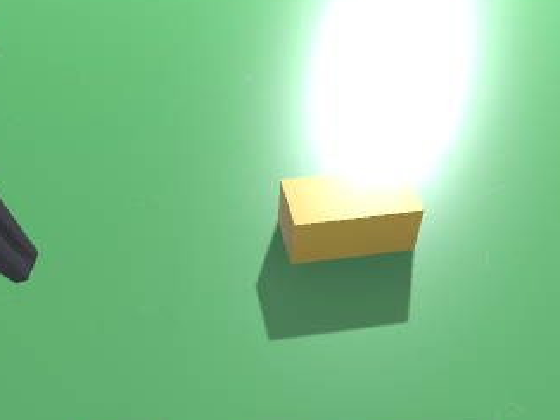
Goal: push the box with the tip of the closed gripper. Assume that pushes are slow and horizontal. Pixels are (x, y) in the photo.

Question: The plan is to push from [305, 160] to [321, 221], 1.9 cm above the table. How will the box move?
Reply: It slides, and turns counterclockwise by about 40° (seen from above).
